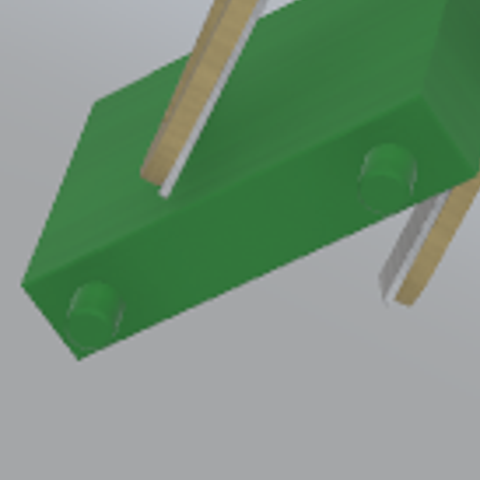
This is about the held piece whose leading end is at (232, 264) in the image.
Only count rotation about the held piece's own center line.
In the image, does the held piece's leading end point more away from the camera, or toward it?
toward
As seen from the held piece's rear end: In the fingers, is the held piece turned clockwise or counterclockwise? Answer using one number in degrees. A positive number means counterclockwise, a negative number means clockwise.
31.6
